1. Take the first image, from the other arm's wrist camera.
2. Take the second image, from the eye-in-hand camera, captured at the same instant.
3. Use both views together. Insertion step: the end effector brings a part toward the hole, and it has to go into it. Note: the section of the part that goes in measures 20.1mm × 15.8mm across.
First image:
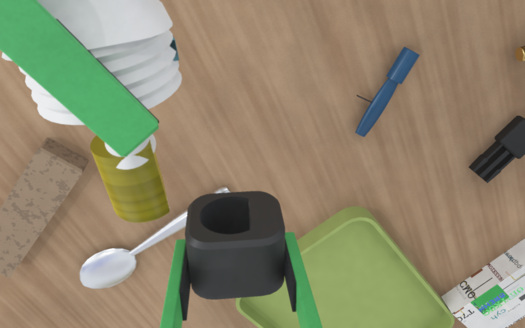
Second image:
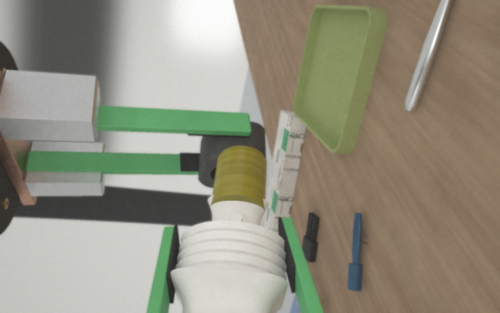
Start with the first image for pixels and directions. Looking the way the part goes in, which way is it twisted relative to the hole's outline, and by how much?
Counterclockwise, 12°

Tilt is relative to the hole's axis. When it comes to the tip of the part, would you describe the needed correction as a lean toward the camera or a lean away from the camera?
Toward

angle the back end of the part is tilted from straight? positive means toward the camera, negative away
+5°

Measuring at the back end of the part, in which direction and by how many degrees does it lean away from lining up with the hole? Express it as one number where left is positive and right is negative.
+6°

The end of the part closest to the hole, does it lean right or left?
It leans right.
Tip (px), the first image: (148, 201)
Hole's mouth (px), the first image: (231, 214)
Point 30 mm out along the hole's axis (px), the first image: (226, 128)
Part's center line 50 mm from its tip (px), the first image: (96, 41)
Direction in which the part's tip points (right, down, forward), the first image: [0.09, 0.81, 0.57]
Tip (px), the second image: (242, 160)
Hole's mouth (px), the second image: (232, 175)
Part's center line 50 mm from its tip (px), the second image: (230, 280)
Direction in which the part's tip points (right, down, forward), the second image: [0.07, -0.78, 0.62]
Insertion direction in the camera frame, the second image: [-0.01, -0.85, 0.53]
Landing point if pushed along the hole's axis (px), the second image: (242, 145)
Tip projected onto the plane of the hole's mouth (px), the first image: (151, 220)

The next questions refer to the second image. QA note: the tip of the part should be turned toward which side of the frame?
Left

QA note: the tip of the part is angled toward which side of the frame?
Right
